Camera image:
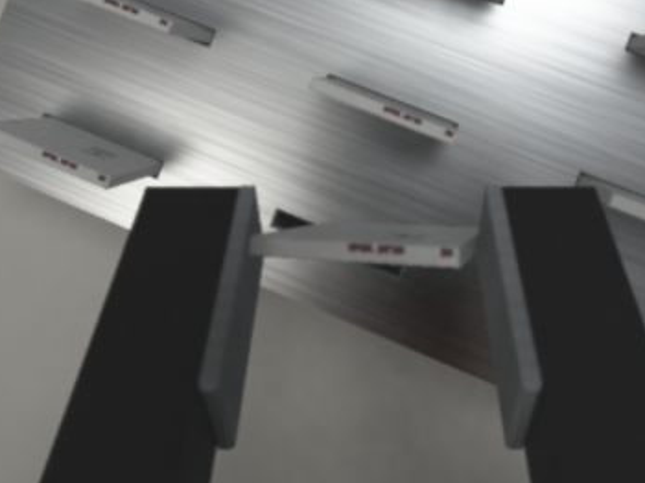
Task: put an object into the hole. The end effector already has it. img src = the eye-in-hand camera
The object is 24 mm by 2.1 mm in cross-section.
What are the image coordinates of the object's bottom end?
[407, 231]

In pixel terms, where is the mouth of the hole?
[337, 243]

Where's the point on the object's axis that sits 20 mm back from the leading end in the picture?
[375, 242]

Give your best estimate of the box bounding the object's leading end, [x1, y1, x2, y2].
[332, 221, 486, 242]

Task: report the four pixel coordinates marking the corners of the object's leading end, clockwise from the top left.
[332, 221], [486, 227], [486, 242], [332, 235]

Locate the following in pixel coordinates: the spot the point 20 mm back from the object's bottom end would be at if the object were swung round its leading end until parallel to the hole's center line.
[402, 266]

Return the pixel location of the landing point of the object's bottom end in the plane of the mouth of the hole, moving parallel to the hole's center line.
[409, 210]

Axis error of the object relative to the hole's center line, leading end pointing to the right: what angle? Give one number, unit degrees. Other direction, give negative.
10

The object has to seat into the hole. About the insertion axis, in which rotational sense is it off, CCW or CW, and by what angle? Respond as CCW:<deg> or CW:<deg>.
CCW:21

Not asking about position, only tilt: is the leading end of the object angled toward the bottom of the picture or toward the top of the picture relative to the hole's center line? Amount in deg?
8 degrees down

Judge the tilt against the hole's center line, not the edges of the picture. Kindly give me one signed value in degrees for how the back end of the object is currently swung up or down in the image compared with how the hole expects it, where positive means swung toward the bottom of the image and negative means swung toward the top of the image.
-8°

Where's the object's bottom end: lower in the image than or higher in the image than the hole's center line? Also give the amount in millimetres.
6.1 mm higher

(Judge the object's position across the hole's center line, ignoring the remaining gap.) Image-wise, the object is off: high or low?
High
